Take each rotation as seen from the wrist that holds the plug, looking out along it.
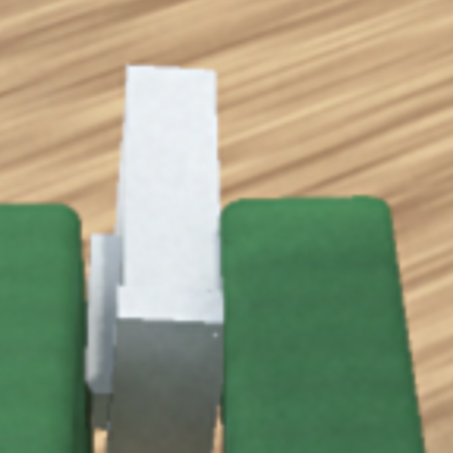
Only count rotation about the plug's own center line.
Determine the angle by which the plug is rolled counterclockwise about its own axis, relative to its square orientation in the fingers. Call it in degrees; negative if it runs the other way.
-6
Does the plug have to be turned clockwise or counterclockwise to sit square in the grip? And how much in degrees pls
Counterclockwise, 6°
